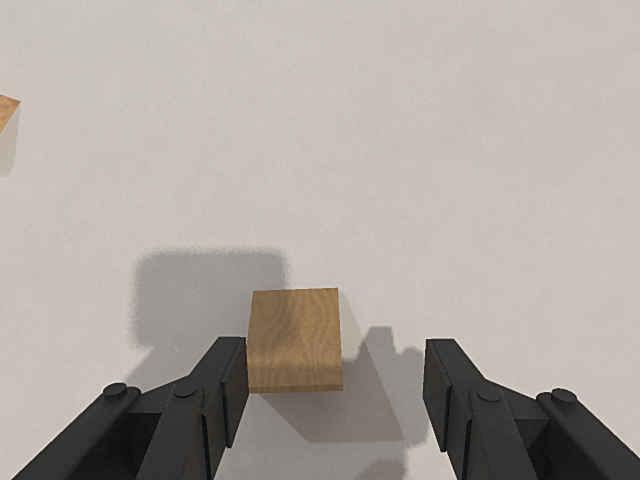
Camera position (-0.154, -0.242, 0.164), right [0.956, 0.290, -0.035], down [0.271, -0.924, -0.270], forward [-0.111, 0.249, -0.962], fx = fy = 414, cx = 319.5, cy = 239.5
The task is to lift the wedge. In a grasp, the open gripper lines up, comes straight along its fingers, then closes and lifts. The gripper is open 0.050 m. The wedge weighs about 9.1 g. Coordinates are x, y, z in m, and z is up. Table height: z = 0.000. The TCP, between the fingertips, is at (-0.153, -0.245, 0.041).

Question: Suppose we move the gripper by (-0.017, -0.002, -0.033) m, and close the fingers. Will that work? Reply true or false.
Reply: true

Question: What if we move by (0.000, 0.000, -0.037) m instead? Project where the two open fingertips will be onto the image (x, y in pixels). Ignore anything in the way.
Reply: (267, 363) and (403, 365)
